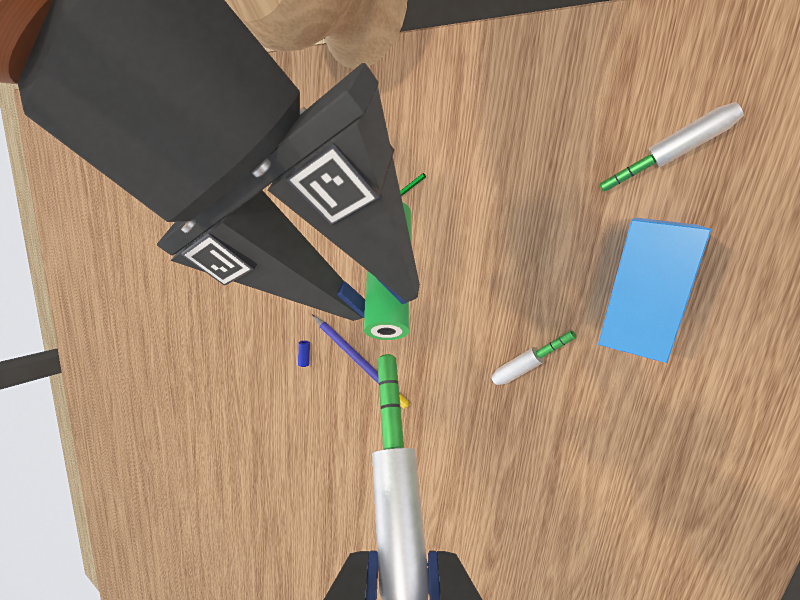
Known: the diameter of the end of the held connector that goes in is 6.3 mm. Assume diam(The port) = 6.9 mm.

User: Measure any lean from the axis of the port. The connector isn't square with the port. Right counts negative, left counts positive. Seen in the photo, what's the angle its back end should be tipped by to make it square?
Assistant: 5°

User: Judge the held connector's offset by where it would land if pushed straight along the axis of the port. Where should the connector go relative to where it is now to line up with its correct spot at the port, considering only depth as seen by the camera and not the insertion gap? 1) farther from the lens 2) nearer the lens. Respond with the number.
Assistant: 1

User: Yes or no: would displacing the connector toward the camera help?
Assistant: No

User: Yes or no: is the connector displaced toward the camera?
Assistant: Yes
